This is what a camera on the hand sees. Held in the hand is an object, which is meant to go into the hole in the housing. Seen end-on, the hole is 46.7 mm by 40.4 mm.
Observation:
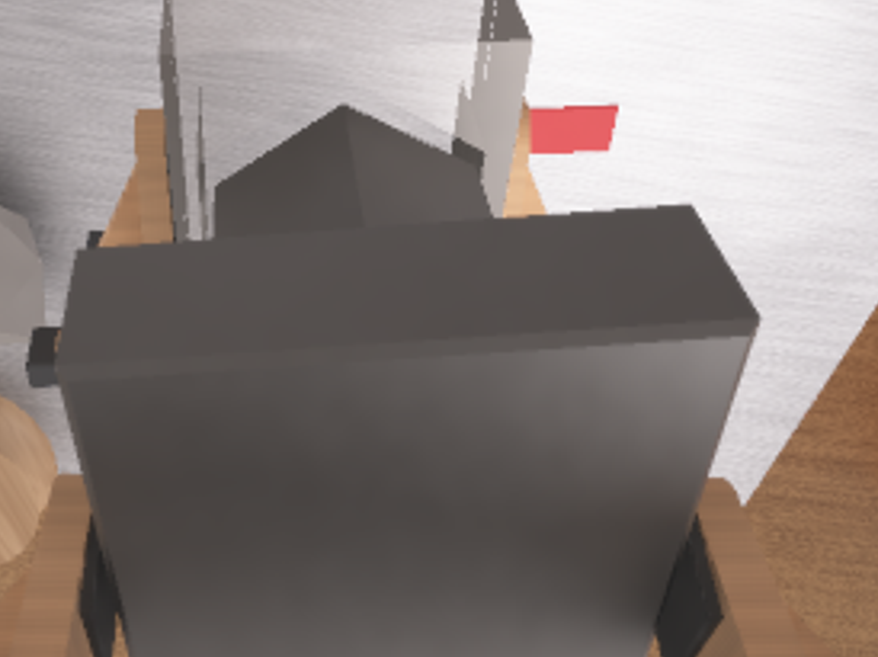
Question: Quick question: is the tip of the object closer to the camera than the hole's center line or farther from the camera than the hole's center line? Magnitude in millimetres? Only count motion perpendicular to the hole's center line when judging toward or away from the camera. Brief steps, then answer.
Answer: Tip at [343, 238], hole at [337, 229]
Gap along the axis ≈ 3.7 mm
Pushed straight in, it lands at [342, 224]
Its miss has a component of 4.6 px closer to the camera
Scale that way ≈ 5.77 px/mm
Offset = 4.6 / 5.77 = 0.8 mm
So: closer, 0.8 mm

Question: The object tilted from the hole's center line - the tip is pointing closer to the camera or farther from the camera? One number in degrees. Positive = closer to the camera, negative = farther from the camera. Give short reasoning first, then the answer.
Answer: If it were straight, the object would be seen about 34° from end-on
It's seen about 32° from end-on
Its tail end leans 34 - 32 = 2° closer to the camera, so its tip points farther from the camera
So: -2
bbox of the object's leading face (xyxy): [222, 115, 466, 342]
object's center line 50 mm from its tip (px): [377, 476]
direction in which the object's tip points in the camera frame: [0.00, -0.71, 0.70]
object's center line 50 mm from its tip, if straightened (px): [377, 492]
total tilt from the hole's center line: 3°
